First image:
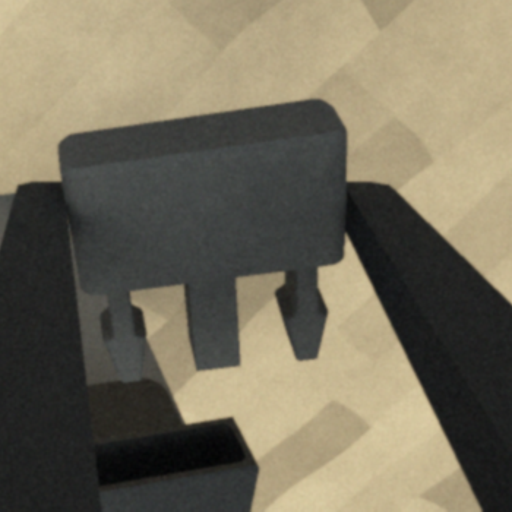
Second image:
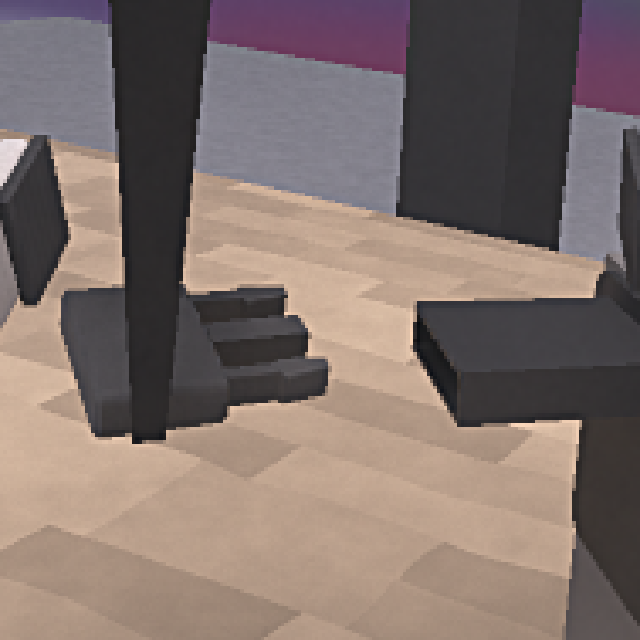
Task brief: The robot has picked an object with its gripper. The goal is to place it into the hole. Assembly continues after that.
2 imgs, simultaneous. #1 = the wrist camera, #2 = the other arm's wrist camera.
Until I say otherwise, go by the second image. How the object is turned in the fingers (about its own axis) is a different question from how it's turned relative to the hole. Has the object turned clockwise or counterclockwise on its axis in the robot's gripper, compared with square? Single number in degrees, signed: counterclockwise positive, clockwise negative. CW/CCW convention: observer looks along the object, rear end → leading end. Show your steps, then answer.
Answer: Across its leading end, its midline runs from [301, 353] to [305, 323]
Square in the fingers, that would run from [301, 353] to [305, 323]
So it's rolled about 0°
Answer: 0

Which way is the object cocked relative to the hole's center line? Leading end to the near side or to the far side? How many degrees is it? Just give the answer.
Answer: Far side, 10 degrees

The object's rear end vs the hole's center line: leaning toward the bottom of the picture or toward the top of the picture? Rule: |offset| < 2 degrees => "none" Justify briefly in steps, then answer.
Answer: Leading end at [303, 338]
30 mm back along its center line: [150, 353]
If it were straight, that would be at [147, 344]
The difference has a component of 10.0 px toward the bottom of the picture
At about 5.24 px/mm, that's 10.0 / 5.24 = 1.9 mm
Its rear end leans asin(1.9 / 30) = 4° that way, so its leading end points toward the top of the picture
Answer: Down

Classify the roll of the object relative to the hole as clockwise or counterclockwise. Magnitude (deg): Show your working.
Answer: Across its leading end, its midline runs from [301, 353] to [305, 323]
Matched to the hole, that would run from [302, 354] to [304, 321]
So it's rolled about 11° clockwise
Answer: Clockwise, 11 degrees

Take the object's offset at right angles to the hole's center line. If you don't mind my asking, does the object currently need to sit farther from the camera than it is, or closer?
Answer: closer

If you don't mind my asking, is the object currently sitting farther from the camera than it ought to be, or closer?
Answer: farther
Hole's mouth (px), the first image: [142, 457]
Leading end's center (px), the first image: [214, 353]
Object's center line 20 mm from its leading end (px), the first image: [207, 260]
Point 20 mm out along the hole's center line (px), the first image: [152, 374]
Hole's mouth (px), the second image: [434, 360]
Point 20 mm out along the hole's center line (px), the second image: [336, 365]
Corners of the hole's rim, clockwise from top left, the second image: [416, 310], [459, 377], [455, 417], [413, 346]
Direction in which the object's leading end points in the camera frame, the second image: [0.86, -0.04, 0.51]
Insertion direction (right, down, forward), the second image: [0.94, 0.00, 0.35]
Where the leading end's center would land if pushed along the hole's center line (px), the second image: [424, 333]
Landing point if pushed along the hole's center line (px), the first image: [197, 459]
